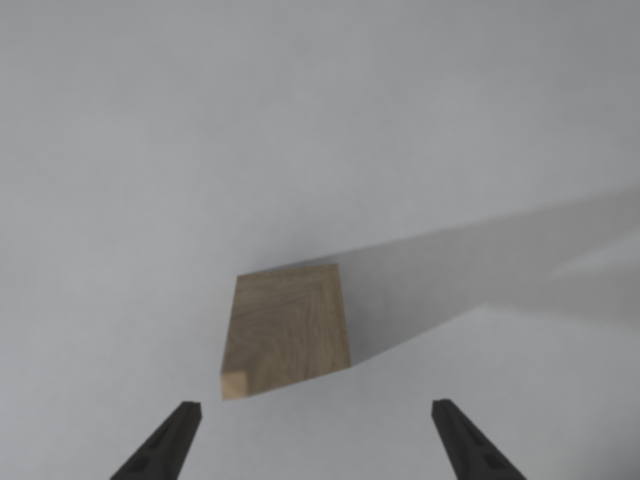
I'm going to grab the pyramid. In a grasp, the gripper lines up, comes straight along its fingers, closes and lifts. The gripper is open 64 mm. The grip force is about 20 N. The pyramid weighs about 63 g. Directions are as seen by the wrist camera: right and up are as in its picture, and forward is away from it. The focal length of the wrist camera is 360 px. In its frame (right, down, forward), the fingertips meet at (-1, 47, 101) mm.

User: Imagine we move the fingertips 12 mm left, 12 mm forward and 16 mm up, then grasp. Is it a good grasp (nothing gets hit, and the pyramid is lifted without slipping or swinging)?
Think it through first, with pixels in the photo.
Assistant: Open fingertips: (177, 341) and (382, 340)
Their height above the table: 58 mm
Way in: clear.
The fingers overlap it by 24 mm from their tips.
Width at the pads: 27 mm
Once gripped, the pads press on it about 10° from head-on.
Weight: about 63 g
Center of mass: (288, 326)
The pads can hold that.
Answer: Yes.

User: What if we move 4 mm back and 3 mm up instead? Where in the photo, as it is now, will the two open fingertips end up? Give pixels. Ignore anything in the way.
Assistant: (195, 405) and (434, 403)

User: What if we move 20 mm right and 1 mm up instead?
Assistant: (272, 406) and (501, 405)

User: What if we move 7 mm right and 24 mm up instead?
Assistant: (227, 322) and (456, 320)

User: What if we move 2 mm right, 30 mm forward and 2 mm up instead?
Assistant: (234, 365) and (412, 363)

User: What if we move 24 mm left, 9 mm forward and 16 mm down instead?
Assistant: (134, 448) and (344, 447)

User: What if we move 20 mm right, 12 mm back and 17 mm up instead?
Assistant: (268, 362) and (526, 360)
